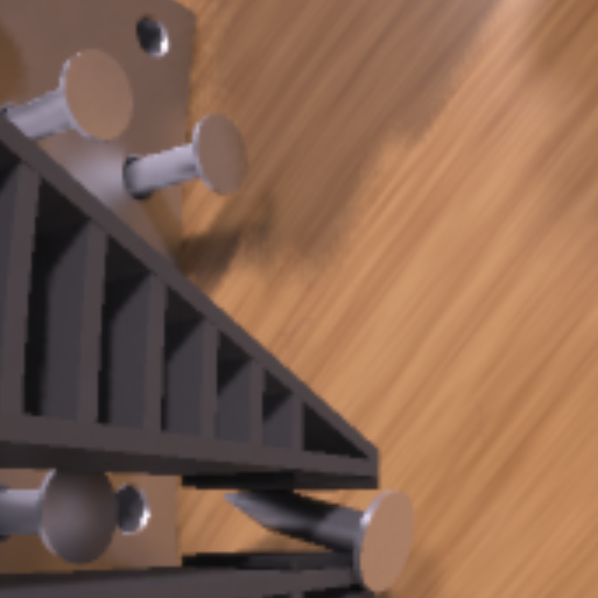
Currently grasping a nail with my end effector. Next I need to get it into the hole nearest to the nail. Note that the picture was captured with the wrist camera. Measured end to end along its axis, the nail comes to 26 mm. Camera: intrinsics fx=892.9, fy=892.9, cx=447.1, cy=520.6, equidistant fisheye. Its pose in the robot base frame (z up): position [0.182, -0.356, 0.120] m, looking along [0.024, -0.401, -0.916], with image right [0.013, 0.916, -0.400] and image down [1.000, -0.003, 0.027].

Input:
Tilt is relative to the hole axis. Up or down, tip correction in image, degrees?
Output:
Down 13°

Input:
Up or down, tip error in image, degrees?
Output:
Up 13°

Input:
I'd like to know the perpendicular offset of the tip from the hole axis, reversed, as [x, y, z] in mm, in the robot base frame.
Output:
[1.6, 0.0, -4.9]

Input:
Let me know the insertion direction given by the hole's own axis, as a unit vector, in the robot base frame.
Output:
[0.00, -1.00, 0.00]

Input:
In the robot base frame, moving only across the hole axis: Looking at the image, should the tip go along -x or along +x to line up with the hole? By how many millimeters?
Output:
1.6 mm +x

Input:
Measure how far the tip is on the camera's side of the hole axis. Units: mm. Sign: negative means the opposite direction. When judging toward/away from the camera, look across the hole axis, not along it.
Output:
4.9

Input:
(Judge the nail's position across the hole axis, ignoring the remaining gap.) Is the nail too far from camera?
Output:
No

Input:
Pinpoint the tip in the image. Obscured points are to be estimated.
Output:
(225, 496)

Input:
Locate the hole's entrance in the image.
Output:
(131, 509)

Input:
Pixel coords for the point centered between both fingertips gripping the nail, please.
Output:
(323, 521)

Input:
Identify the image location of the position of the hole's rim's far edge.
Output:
(146, 508)

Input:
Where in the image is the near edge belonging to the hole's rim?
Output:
(115, 509)

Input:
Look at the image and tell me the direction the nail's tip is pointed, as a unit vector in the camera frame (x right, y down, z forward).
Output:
[-0.88, -0.23, 0.41]

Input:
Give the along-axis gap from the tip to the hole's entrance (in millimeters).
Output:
22.9

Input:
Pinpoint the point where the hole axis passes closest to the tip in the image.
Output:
(247, 507)

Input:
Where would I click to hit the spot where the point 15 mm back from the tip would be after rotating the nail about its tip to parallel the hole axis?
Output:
(318, 494)

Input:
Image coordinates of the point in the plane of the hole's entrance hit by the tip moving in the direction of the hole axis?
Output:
(108, 499)
